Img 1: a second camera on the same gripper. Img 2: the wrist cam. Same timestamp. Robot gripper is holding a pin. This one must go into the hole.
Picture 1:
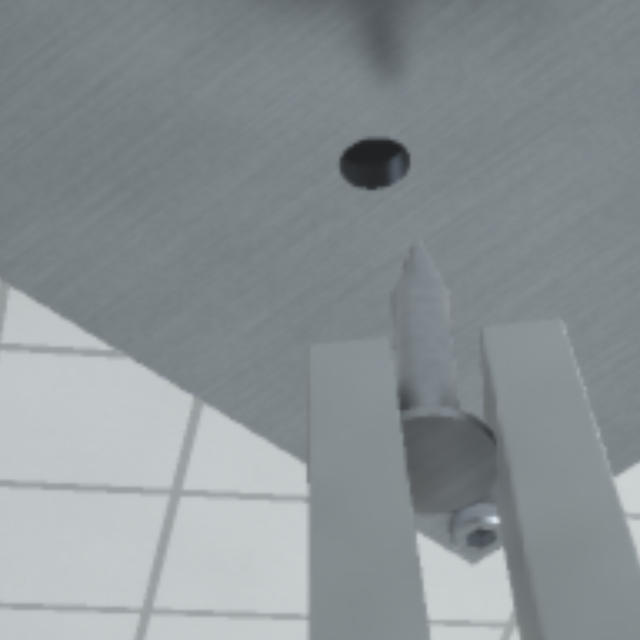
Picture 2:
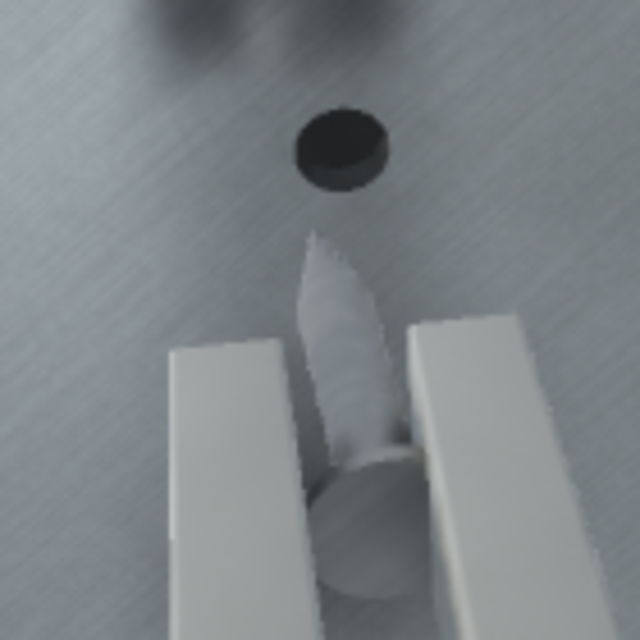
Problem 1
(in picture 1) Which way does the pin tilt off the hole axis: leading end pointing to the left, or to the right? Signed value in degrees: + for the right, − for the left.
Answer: 3
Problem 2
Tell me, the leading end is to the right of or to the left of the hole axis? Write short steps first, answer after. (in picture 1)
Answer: Leading end at [416, 241], hole at [374, 163]
Gap along the axis ≈ 9.7 mm
Pushed straight in, it lands at [404, 160]
Its miss has a component of 30.1 px to the right
Scale that way ≈ 11.39 px/mm
Offset = 30.1 / 11.39 = 2.6 mm
Answer: Right
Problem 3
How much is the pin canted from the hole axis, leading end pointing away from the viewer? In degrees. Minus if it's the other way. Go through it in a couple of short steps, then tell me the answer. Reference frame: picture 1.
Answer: If it were straight, the pin would be seen about 47° from end-on
It's seen about 40° from end-on
Its tail end leans 47 - 40 = 7° toward the viewer, so its leading end points away from the viewer
Answer: 7
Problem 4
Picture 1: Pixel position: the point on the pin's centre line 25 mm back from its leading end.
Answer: [430, 455]
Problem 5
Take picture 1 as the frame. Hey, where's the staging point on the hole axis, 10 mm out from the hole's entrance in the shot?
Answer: [385, 246]
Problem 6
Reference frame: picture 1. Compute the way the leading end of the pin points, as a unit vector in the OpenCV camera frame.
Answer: [-0.05, -0.55, 0.83]
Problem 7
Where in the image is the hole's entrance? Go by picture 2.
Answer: [342, 150]
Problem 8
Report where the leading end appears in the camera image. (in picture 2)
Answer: [315, 234]
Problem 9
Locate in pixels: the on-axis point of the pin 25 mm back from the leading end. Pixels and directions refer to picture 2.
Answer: [389, 515]
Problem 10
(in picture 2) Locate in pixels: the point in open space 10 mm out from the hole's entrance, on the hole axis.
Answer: [358, 232]
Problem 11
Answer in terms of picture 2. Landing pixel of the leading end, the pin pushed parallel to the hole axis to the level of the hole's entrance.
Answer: [301, 154]
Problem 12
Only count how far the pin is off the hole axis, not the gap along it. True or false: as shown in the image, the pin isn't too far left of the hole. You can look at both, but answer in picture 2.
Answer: False
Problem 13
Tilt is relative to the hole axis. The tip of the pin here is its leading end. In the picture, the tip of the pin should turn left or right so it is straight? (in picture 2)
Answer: right
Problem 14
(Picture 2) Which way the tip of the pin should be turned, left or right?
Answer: It should be turned to the right.
